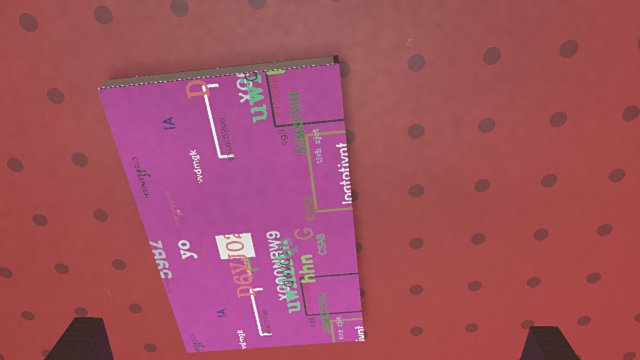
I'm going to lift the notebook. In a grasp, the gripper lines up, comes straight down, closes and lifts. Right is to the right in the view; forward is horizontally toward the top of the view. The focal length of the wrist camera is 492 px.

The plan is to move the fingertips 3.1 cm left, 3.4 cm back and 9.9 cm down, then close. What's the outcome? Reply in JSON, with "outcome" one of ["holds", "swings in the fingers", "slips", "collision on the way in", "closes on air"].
{"outcome": "holds"}
